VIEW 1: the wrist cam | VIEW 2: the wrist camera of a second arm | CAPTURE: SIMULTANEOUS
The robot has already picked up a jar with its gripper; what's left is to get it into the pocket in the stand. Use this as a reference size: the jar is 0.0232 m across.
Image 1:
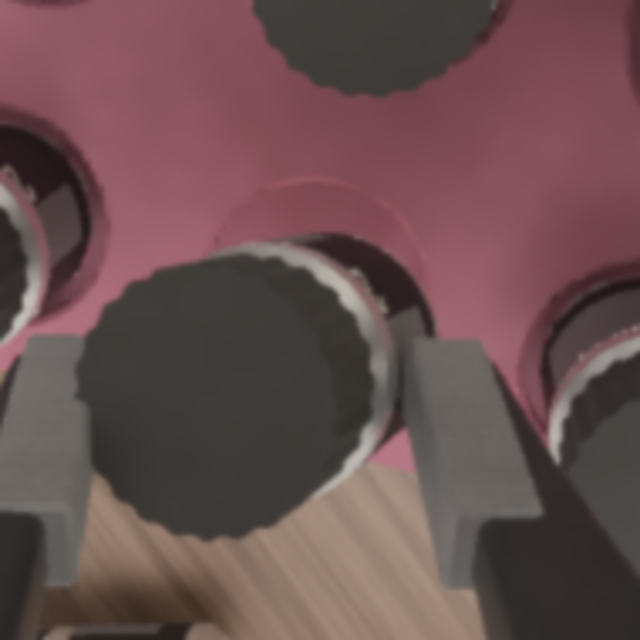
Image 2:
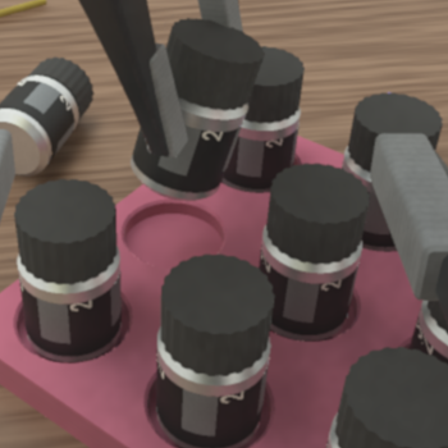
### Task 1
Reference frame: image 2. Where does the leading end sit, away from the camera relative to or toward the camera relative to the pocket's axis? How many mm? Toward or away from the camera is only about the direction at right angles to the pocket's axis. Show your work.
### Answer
Image 2: leading end at (173, 178), pocket at (173, 231)
Image 1: leading end at (334, 342), pocket at (312, 294)
Let g be the gap along the axis, d the offset away from image 2's camera, and s the offset to the right in image 2
s ≈ -0.5 mm
In image 2 it looks 13.4 mm out along the axis: 0.75 g + 0.66 d = 13.4
In image 1 it looks 3.9 mm across the axis (right is positive): -0.73 d - 0.69 s = 3.9
Solving: g = 22.2 mm, d = -4.9 mm
Final answer: Toward, 4.9 mm
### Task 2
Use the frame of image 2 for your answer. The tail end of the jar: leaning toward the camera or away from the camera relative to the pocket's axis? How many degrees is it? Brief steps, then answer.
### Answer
If it were straight, the jar would be seen about 53° from end-on
It's seen about 59° from end-on
Its tail end leans 59 - 53 = 6° away from the camera, so its leading end points toward the camera
Final answer: Away, 6 degrees
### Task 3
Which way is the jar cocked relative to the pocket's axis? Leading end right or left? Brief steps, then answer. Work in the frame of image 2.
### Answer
Leading end at (173, 178)
30 mm back along its center line: (207, 73)
If it were straight, that would be at (176, 74)
The difference has a component of 31.7 px right
At about 4.34 px/mm, that's 31.7 / 4.34 = 7.3 mm
Its tail end leans asin(7.3 / 30) = 14° that way, so its leading end points left
Final answer: Left
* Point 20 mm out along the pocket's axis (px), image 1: (292, 347)
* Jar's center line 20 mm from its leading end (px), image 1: (274, 370)
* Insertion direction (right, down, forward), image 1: [0.18, -0.38, 0.91]
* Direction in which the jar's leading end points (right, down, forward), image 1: [0.36, -0.19, 0.92]
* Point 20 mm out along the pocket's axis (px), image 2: (175, 173)
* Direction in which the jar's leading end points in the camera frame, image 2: [-0.26, 0.81, 0.53]
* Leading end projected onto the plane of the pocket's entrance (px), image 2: (171, 243)
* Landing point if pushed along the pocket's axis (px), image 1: (351, 283)
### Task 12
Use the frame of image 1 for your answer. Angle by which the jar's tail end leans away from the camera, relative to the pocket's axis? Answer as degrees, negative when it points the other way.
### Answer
-7
